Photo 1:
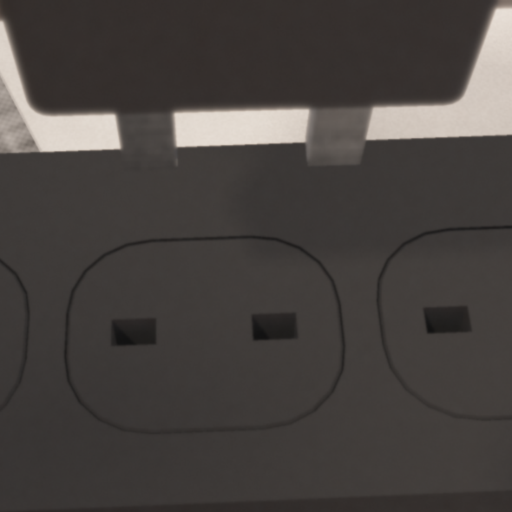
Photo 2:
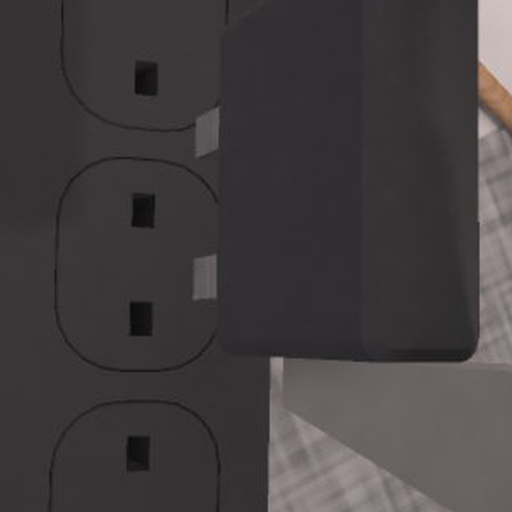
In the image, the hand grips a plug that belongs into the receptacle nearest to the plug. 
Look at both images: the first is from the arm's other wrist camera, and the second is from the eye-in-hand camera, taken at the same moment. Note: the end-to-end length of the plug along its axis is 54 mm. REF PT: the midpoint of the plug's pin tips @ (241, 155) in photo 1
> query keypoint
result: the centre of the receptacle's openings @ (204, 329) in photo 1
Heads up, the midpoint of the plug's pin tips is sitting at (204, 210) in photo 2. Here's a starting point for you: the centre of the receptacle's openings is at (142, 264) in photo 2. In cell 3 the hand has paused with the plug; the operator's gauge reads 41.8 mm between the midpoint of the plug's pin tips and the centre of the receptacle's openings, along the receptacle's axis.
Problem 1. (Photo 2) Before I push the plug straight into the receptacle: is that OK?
No. Tilt the plug's tail end 7 degrees to the left, pivoting on its tip. Shift the plug 0.59 cm toward the bottom of the picture. Then slide it straight in.
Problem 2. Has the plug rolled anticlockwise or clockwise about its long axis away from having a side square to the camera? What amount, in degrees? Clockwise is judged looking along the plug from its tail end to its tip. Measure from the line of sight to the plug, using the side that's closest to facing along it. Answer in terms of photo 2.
Clockwise, 20 degrees
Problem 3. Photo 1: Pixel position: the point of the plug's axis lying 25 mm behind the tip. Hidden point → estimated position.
(246, 19)
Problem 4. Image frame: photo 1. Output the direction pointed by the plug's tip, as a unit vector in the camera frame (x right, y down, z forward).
[-0.01, 0.40, 0.92]
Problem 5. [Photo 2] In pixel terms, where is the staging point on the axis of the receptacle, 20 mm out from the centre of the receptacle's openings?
(168, 257)
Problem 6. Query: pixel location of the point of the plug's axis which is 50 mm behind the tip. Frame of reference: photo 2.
(405, 149)
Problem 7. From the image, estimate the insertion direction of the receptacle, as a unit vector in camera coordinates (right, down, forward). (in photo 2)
[-0.35, 0.03, 0.94]
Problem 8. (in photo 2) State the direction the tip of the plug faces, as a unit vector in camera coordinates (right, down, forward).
[-0.46, 0.04, 0.89]
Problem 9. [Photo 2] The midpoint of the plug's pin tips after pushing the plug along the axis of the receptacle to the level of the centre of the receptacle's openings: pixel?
(141, 235)
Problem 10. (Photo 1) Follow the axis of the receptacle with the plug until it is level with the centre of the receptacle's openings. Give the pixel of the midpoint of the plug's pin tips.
(241, 326)
